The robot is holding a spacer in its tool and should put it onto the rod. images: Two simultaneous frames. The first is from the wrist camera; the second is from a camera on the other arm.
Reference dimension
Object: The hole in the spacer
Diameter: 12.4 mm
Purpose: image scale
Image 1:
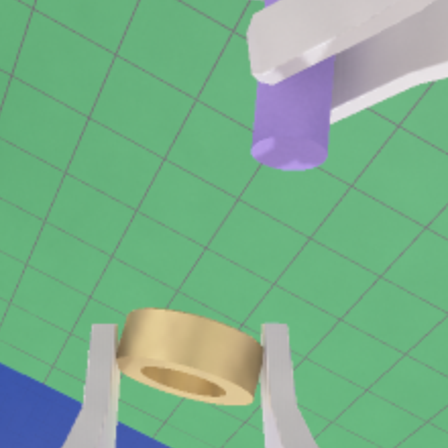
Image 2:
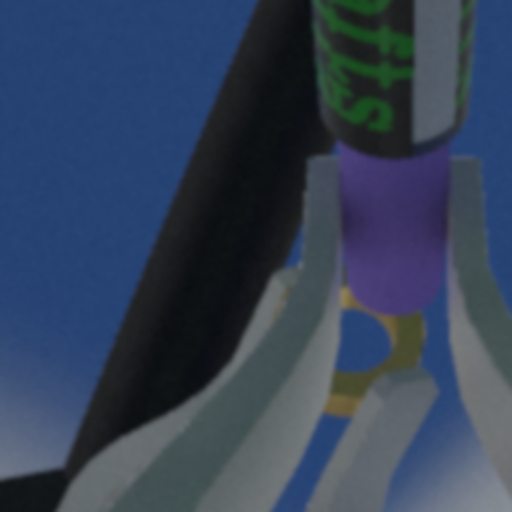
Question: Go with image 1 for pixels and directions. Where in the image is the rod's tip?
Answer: (289, 153)
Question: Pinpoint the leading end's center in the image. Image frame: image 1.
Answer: (196, 334)
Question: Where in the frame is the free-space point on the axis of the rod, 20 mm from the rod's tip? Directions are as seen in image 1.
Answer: (278, 284)
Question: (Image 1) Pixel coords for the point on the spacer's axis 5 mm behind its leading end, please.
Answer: (187, 367)
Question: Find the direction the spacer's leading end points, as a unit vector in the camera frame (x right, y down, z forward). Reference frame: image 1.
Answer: [0.26, -0.94, 0.22]
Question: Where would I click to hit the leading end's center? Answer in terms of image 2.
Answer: (352, 329)
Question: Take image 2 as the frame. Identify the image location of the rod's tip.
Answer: (394, 273)
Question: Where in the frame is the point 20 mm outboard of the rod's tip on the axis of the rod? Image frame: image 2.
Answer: (394, 359)
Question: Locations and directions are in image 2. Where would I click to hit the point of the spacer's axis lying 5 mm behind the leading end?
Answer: (349, 342)
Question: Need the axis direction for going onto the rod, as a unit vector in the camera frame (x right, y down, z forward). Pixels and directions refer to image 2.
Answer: [0.00, -0.57, -0.82]
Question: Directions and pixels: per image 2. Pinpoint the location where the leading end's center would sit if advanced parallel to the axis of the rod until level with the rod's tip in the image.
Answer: (345, 208)
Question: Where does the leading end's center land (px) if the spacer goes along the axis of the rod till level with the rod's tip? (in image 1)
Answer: (215, 149)
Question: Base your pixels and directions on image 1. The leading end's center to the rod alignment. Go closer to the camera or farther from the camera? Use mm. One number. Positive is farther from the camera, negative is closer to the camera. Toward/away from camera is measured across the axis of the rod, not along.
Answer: -0.5
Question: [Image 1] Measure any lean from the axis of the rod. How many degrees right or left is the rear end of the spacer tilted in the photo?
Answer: 10° left.
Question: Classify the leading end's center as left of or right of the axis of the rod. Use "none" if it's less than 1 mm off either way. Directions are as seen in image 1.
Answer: left
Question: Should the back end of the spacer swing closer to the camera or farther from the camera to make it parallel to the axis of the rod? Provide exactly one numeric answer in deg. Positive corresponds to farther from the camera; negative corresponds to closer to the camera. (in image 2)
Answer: -8
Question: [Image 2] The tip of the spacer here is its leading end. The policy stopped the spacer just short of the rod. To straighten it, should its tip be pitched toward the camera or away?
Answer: Its tip should be pitched away from the camera.
